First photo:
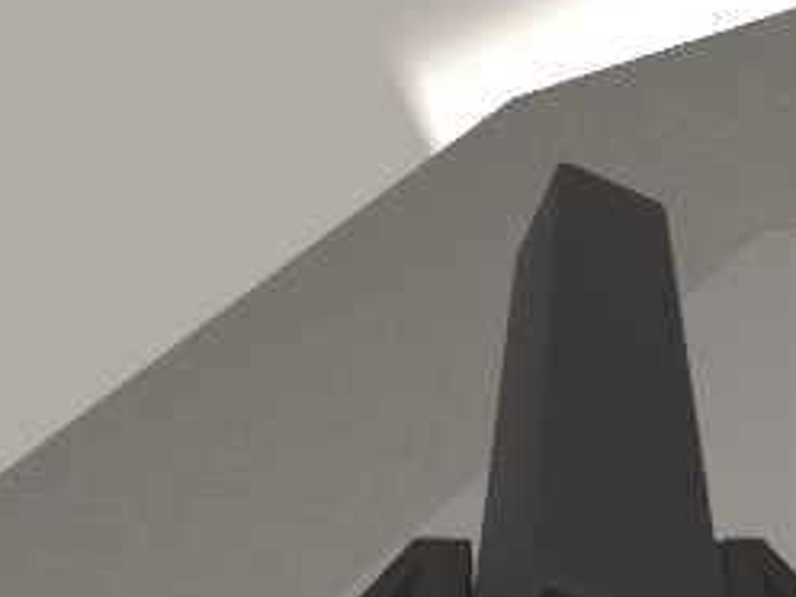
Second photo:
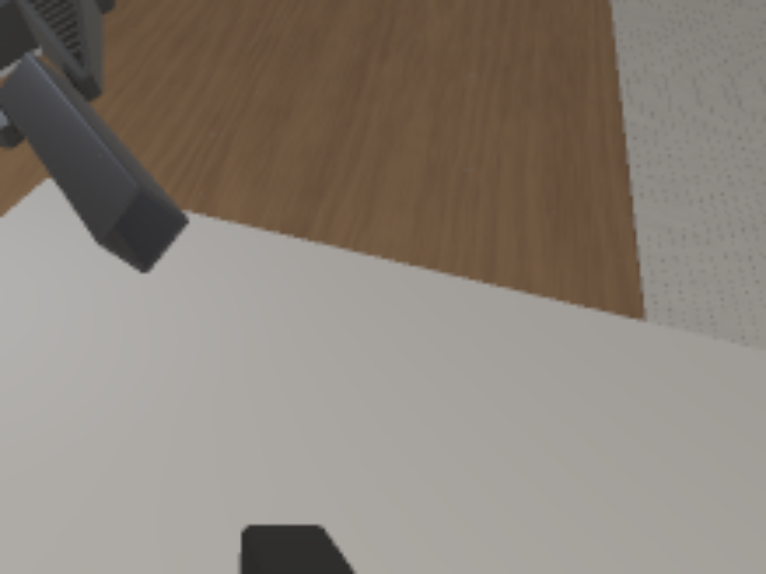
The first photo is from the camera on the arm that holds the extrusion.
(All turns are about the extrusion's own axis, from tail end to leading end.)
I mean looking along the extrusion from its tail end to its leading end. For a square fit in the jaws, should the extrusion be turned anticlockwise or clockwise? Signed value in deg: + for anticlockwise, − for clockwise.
24.7
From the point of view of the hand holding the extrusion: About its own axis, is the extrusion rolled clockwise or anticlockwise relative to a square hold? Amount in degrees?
clockwise, 24.7°
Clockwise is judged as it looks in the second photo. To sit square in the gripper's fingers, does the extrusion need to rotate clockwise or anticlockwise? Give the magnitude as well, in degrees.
clockwise, 24.7°
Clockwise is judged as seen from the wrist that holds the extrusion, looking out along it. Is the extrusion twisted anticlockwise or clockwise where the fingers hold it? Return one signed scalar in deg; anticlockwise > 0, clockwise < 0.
-24.7
